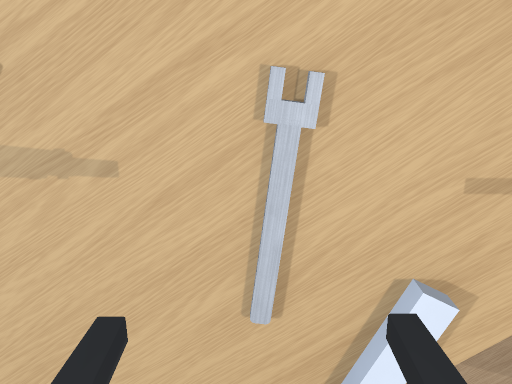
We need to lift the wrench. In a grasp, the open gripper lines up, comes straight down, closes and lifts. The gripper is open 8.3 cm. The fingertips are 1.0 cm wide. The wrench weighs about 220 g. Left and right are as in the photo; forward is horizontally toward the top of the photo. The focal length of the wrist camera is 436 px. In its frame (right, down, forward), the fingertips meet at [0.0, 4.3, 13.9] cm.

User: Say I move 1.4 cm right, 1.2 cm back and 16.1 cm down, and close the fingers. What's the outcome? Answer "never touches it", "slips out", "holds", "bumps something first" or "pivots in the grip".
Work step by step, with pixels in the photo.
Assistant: Open fingertips: [215, 203] and [337, 202]
Their height above the table: 0.5 cm
Way in: clear.
The fingers overlap it by 0.4 cm from their tips.
Width at the pads: 1.5 cm
Once gripped, the pads press on it about 5° from head-on.
Weight: about 220 g
Center of mass: [278, 194], 0.6 cm horizontally from the middle of where it's gripped
The pads can hold that.
Answer: holds
